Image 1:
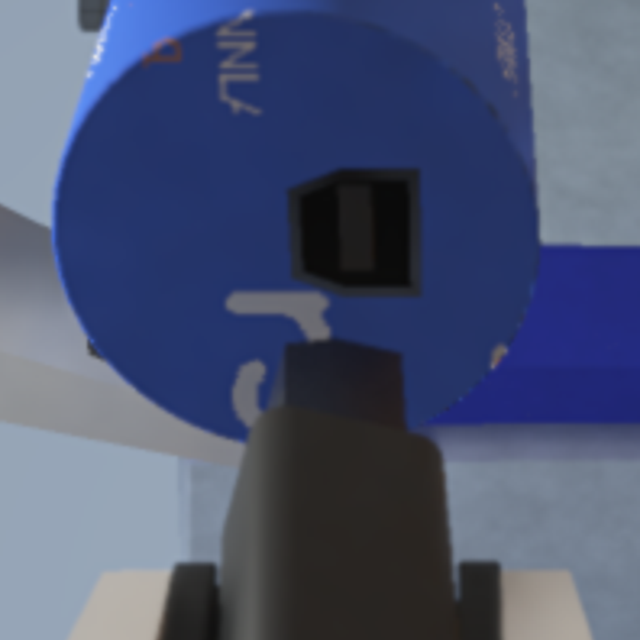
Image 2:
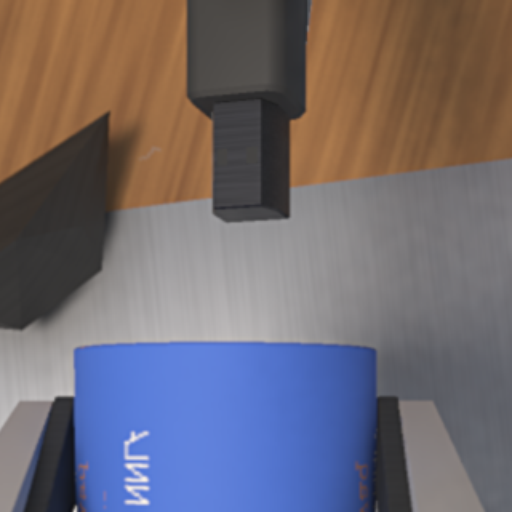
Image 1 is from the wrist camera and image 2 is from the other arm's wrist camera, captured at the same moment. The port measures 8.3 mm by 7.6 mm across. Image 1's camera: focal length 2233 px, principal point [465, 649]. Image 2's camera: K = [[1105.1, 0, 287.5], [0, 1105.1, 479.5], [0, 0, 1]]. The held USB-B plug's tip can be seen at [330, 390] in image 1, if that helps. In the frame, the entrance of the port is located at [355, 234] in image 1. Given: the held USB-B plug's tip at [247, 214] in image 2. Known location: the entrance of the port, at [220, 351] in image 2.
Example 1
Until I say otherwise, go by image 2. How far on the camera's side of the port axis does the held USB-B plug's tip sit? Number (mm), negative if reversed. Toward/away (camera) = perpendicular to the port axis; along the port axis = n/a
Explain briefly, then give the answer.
Image 2: tip at [247, 214], port at [220, 351]
Image 1: tip at [330, 390], port at [355, 234]
Let g be the gap along the axis, d the offset away from image 2's camera, and s the offset to the right in image 2
s ≈ 3.2 mm
In image 2 it looks 15.5 mm out along the axis: 1.0 g - 0.05 d = 15.5
In image 1 it looks -0.8 mm across the axis (right is positive): 0.99 d + 0.15 s = -0.8
Solving: g = 15.4 mm, d = -1.3 mm
So: +1.3
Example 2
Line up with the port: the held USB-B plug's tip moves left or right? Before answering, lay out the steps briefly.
Tip at [247, 214], port at [220, 351]
Gap along the axis ≈ 15.4 mm
Pushed straight in, it lands at [247, 350]
Its miss has a component of 27.3 px right
Scale that way ≈ 8.67 px/mm
Offset = 27.3 / 8.67 = 3.1 mm
So: left
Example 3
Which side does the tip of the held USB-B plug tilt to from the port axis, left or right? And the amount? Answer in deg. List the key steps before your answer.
Tip at [247, 214]
20 mm back along its center line: [247, 38]
If it were straight, that would be at [246, 34]
The difference has a component of 0.9 px right
At about 8.84 px/mm, that's 0.9 / 8.84 = 0.1 mm
Its rear end leans asin(0.1 / 20) = 0° that way
So: 0°
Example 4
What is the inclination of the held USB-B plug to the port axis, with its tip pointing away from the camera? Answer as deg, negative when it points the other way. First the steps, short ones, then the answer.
Tip at [247, 214]
20 mm back along its center line: [247, 38]
If it were straight, that would be at [246, 34]
The difference has a component of 3.0 px farther from the camera
At about 2.91 px/mm, that's 3.0 / 2.91 = 1.0 mm
Its rear end leans asin(1.0 / 20) = 3° that way, so its tip points closer to the camera
So: -3
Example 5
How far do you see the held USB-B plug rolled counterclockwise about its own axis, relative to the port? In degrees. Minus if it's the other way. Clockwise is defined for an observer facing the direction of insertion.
-17
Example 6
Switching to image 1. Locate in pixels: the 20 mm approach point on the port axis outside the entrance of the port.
[343, 384]
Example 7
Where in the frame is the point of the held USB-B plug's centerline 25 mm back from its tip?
[334, 626]
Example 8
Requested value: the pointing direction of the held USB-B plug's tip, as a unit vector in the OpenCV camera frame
[-0.06, -0.61, 0.79]
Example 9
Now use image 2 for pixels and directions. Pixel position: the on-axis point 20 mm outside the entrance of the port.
[219, 176]
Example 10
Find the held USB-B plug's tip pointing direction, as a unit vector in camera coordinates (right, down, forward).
[0.00, 1.00, 0.02]
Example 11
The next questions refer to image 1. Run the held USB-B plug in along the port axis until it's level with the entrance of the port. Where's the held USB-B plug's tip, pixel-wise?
[340, 275]
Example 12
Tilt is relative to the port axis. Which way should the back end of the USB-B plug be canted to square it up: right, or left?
It should be canted left.
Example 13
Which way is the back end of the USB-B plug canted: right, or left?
It's canted right.
